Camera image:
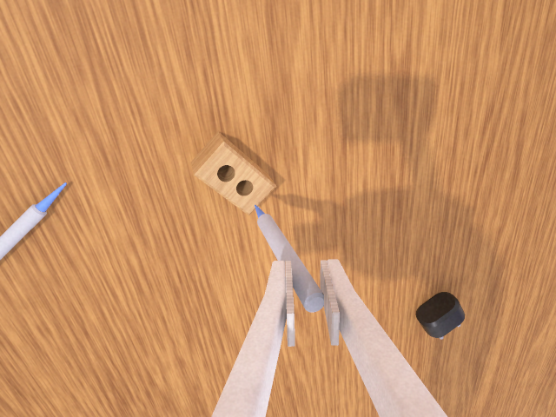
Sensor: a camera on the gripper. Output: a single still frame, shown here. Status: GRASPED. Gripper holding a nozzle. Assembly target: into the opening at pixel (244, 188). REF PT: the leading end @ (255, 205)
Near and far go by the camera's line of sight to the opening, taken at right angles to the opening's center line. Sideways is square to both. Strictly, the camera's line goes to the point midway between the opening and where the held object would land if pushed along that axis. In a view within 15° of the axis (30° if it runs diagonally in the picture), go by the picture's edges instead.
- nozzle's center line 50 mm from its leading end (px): (283, 251)
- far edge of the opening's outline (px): (248, 194)
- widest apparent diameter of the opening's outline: 17 px
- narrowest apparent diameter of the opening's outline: 16 px
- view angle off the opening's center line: 26 degrees
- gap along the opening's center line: 6.1 mm
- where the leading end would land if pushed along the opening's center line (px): (252, 200)
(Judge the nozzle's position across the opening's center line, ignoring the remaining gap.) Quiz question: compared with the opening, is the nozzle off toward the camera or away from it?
Away from it
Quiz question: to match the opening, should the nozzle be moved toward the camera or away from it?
Toward it
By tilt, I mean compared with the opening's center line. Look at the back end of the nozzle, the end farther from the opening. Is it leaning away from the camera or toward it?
Toward it
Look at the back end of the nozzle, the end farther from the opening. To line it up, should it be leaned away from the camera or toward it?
Away
